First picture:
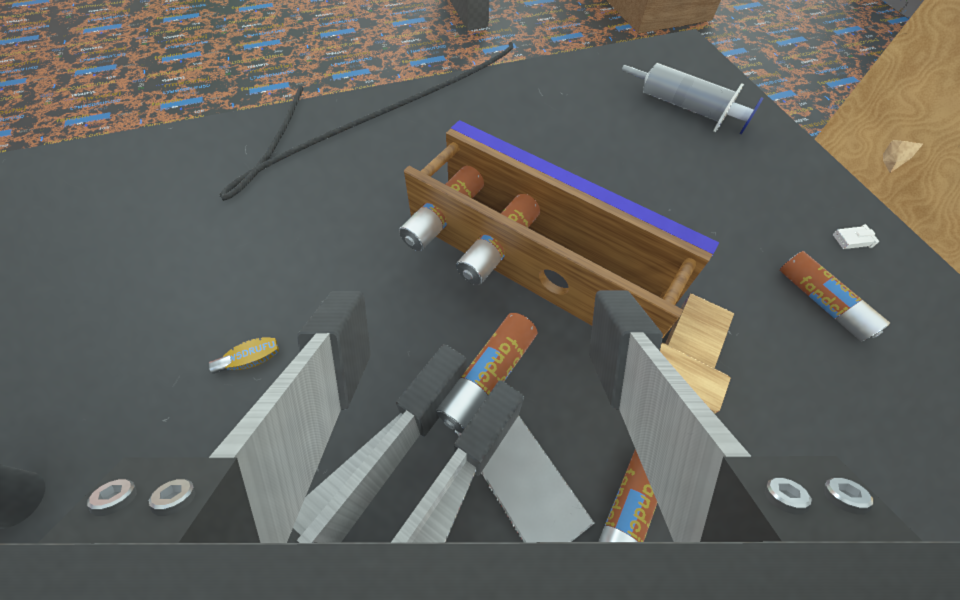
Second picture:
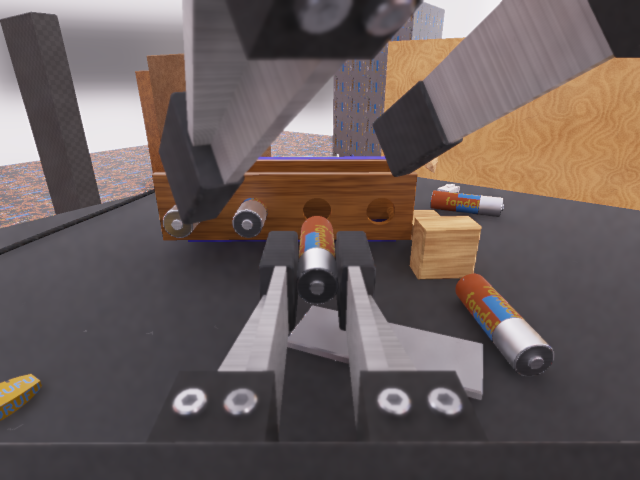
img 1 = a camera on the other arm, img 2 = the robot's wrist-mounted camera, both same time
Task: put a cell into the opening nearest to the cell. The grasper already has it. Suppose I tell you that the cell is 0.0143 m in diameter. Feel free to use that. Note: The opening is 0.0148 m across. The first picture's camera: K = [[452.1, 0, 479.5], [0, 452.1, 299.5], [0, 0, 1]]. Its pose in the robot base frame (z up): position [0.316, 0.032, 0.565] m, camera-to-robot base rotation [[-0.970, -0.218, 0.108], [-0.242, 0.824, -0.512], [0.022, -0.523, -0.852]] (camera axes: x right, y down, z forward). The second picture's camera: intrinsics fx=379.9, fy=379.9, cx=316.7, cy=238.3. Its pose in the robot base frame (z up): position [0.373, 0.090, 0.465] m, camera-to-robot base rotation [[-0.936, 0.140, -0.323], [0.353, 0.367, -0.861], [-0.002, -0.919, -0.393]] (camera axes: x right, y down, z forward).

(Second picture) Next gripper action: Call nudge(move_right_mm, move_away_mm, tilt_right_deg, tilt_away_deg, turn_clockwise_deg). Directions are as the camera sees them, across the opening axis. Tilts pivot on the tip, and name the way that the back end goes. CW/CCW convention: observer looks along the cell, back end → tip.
nudge(0.0, -0.2, 0, 0, 0)
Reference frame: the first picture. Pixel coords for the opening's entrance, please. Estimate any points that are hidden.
(553, 282)
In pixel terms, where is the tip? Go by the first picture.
(522, 324)
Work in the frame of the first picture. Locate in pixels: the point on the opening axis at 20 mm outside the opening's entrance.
(529, 314)
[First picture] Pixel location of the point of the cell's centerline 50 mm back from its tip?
(450, 422)
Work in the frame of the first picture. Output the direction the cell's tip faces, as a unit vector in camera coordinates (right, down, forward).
[0.57, -0.69, 0.44]
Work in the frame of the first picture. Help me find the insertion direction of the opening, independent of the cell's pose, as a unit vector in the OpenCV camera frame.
[0.57, -0.69, 0.44]
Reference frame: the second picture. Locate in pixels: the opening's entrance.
(317, 211)
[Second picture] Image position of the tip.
(317, 230)
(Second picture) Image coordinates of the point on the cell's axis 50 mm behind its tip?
(317, 286)
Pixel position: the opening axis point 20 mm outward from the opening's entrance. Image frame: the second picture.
(317, 225)
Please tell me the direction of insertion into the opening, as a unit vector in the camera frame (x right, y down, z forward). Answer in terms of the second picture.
[0.00, -0.39, 0.92]
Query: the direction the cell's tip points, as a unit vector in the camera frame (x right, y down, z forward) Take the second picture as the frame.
[0.00, -0.39, 0.92]
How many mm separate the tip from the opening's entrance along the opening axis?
25.5 mm
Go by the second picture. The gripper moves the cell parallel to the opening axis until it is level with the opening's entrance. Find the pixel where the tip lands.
(317, 212)
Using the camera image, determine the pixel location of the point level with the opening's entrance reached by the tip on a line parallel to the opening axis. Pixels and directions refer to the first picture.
(553, 282)
